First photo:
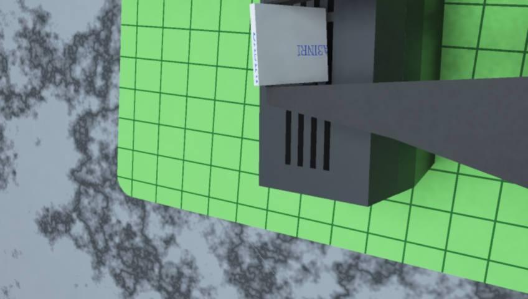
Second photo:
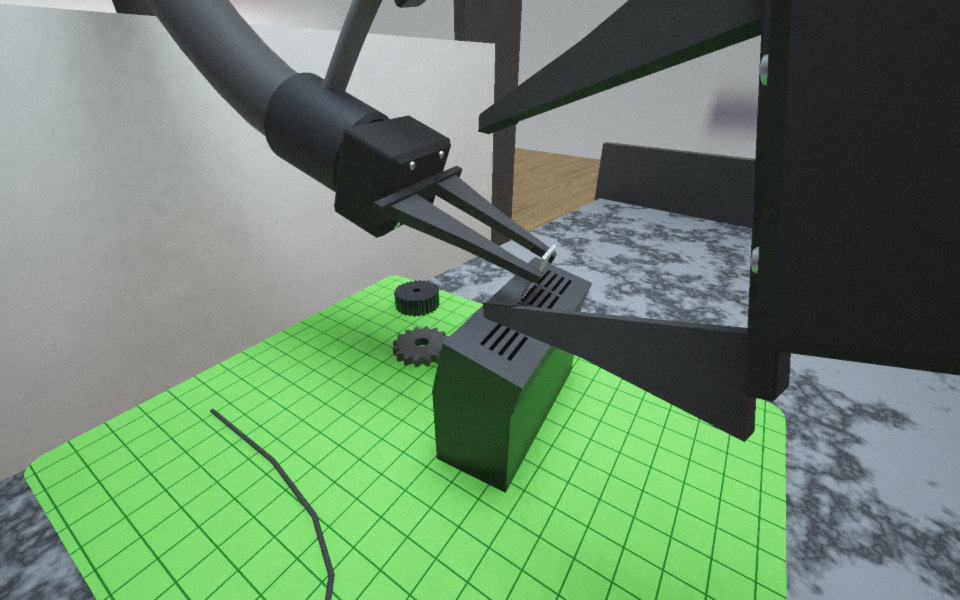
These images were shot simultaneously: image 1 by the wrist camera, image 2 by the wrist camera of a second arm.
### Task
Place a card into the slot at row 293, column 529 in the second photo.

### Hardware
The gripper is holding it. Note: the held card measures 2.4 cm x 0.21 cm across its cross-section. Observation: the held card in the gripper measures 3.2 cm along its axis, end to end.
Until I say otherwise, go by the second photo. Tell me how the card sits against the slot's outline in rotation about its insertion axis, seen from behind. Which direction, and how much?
Counterclockwise, 3 degrees
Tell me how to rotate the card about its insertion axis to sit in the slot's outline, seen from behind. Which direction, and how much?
Clockwise, 3 degrees
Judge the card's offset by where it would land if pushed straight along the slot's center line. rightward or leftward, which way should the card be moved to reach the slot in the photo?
rightward
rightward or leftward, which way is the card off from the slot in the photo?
leftward
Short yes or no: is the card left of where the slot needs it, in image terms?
Yes
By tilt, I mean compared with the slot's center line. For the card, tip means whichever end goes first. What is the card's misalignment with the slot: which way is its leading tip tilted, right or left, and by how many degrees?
Left, 9 degrees
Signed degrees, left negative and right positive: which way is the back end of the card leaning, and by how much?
+9°
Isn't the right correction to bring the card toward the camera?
No
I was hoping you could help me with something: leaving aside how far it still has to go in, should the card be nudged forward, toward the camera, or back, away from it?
back
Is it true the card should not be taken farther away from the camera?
No
